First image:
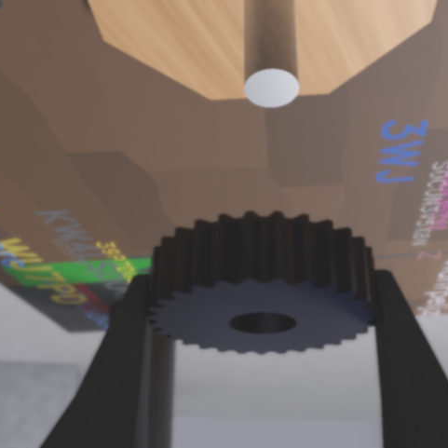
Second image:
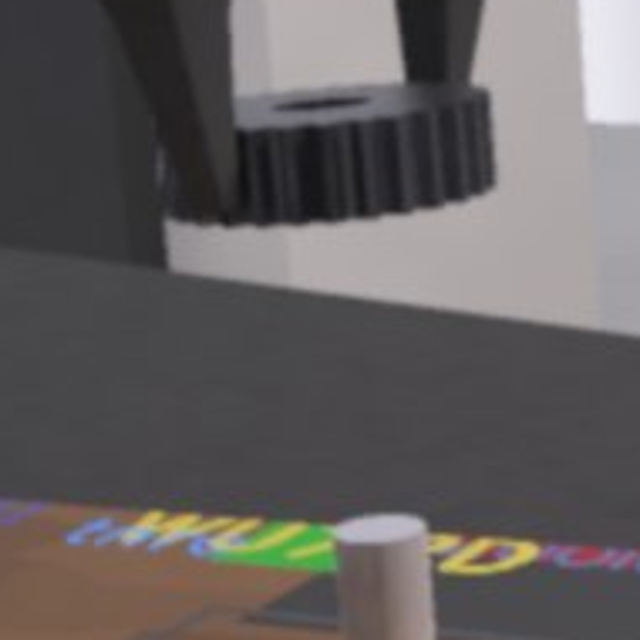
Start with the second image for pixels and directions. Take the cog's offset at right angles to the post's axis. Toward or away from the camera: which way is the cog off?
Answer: Toward the camera

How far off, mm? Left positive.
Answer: 2 mm

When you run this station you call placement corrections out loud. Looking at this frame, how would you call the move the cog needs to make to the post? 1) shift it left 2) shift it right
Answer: 2
